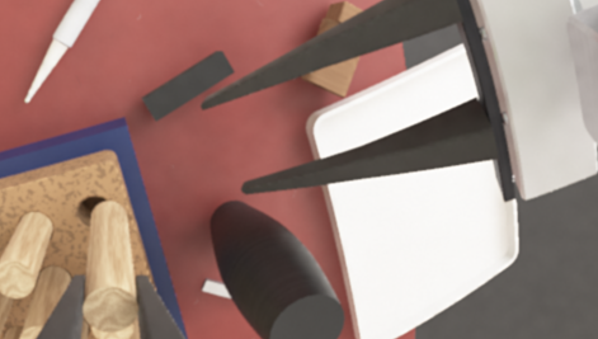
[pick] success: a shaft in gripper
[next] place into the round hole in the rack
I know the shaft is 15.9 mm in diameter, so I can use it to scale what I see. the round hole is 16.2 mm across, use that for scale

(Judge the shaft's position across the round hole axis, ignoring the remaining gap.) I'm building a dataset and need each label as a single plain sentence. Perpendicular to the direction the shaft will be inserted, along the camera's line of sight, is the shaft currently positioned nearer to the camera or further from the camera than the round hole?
It is positioned nearer to the camera.

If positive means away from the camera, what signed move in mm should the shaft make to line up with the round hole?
+2.2 mm

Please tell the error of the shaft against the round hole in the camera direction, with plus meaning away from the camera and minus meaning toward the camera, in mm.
-2.2 mm

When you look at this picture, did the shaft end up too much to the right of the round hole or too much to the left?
right
